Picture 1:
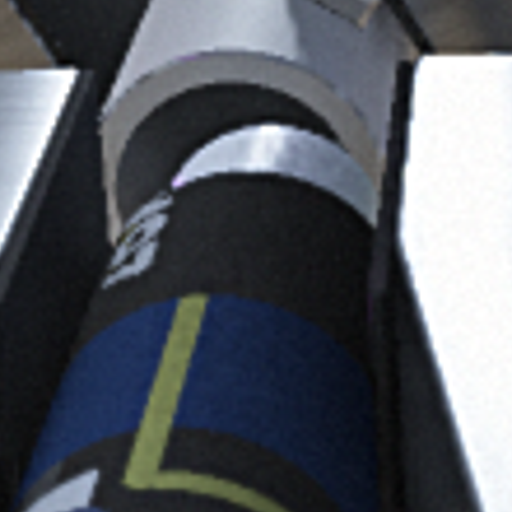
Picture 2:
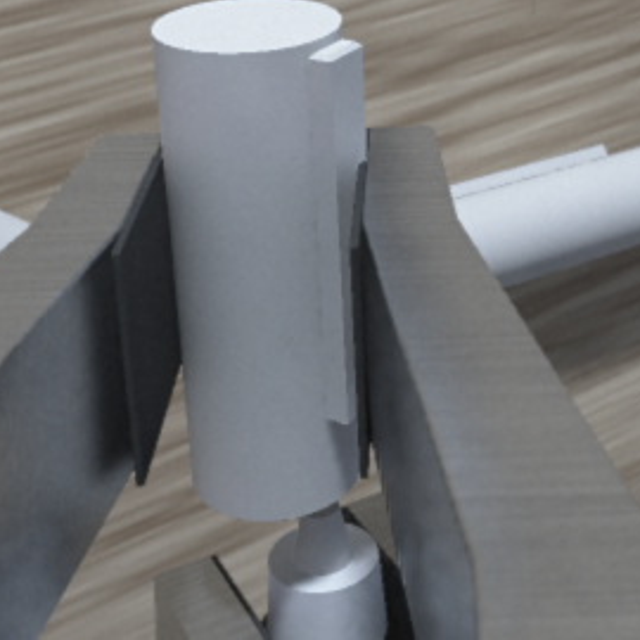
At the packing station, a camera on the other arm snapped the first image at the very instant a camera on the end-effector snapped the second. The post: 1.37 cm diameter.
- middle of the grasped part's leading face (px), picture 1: (236, 193)
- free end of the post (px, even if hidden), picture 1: (287, 180)
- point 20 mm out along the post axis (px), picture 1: (318, 55)
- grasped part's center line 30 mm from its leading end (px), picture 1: (288, 18)
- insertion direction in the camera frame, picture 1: [0.02, 0.33, -0.94]
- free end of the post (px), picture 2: (320, 506)
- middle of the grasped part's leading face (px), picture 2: (277, 470)
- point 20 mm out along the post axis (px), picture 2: (311, 347)
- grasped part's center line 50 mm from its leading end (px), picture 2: (248, 39)
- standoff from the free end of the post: 4 mm
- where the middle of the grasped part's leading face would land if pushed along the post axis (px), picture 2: (280, 504)
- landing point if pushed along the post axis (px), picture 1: (227, 224)
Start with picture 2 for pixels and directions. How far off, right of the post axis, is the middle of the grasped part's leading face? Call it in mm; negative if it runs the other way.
-4
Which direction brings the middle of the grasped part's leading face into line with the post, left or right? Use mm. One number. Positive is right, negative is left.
4
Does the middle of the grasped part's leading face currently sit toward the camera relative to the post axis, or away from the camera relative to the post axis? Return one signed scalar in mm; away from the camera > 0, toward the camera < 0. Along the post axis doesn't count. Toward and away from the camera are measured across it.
1
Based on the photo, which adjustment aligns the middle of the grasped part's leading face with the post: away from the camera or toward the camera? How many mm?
toward, 1 mm
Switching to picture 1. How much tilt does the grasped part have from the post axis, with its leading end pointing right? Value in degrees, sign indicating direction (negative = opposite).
0.0
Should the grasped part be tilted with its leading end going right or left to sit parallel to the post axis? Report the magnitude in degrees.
0.0 degrees
